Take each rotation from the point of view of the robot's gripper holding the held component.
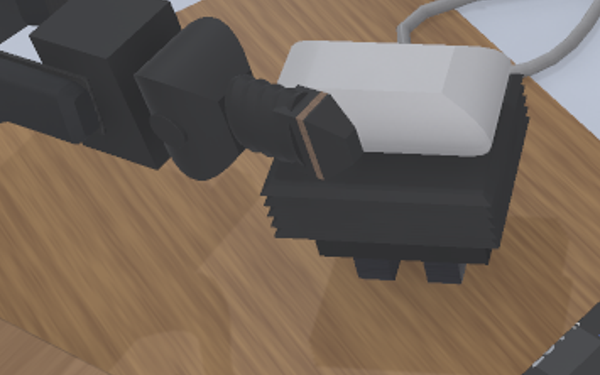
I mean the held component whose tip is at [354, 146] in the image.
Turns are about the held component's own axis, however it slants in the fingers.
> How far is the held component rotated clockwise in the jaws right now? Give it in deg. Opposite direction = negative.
7
